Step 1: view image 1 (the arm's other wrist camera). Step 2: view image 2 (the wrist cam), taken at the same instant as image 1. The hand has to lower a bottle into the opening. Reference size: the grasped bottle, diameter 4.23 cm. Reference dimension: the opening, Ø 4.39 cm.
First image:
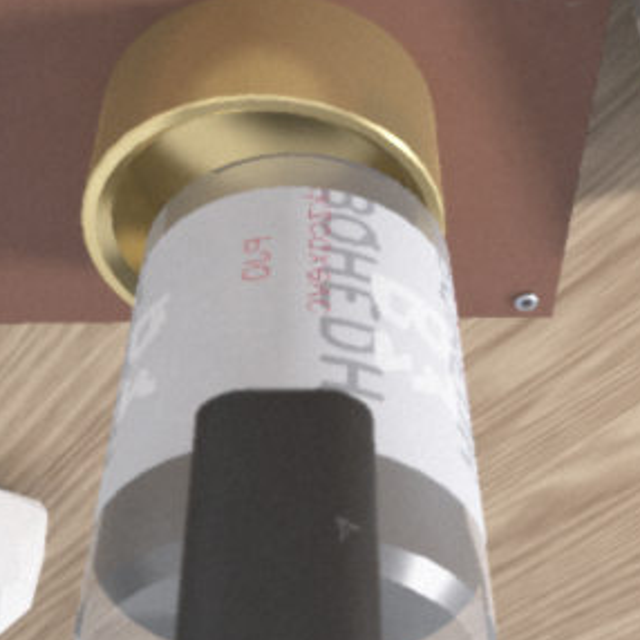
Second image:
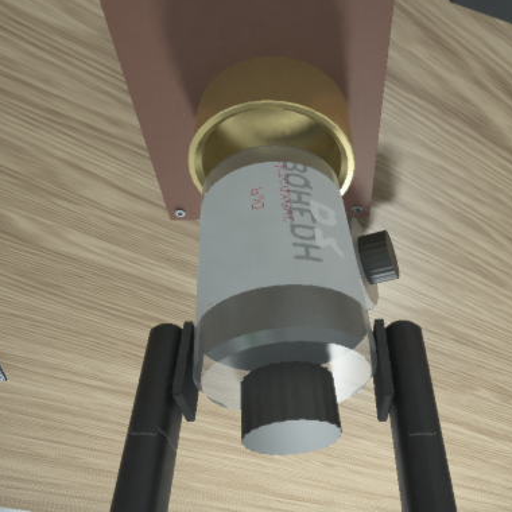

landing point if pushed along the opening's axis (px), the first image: (296, 239)
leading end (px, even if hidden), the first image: (296, 266)
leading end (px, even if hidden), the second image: (270, 192)
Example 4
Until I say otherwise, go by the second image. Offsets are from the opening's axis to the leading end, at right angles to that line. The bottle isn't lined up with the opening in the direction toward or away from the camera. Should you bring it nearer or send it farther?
Nearer
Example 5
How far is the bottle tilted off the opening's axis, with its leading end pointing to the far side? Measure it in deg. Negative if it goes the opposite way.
+1
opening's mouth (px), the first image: (263, 238)
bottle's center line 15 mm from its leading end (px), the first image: (293, 344)
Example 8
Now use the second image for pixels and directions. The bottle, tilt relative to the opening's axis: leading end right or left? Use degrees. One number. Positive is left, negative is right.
+6
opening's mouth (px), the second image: (271, 170)
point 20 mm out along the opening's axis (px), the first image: (257, 348)
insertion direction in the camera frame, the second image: [0.02, -0.72, 0.70]
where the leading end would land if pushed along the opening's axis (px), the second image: (271, 181)
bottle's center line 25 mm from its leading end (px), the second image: (276, 257)
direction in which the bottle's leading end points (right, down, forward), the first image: [0.03, -0.65, 0.76]
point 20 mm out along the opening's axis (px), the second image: (268, 218)
